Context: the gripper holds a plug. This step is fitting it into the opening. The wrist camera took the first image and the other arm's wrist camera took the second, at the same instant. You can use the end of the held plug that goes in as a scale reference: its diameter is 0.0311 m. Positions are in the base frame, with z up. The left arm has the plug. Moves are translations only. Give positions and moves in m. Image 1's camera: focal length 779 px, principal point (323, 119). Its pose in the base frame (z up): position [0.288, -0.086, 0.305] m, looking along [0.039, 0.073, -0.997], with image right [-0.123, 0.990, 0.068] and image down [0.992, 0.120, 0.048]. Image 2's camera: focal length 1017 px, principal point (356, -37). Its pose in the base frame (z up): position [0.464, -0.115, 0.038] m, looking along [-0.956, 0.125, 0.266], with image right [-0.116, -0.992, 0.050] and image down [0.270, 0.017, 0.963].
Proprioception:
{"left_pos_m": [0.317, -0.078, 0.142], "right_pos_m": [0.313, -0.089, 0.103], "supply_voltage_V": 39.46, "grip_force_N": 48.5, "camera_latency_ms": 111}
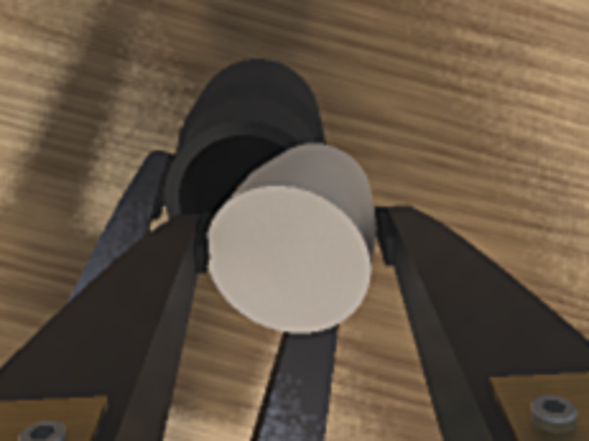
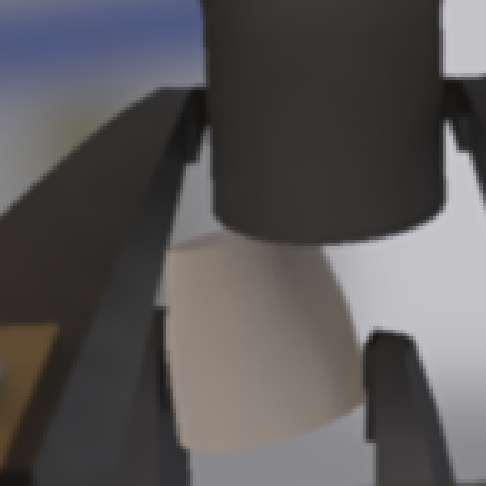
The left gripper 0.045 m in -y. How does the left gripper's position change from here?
[0.000, -0.045, 0.000]
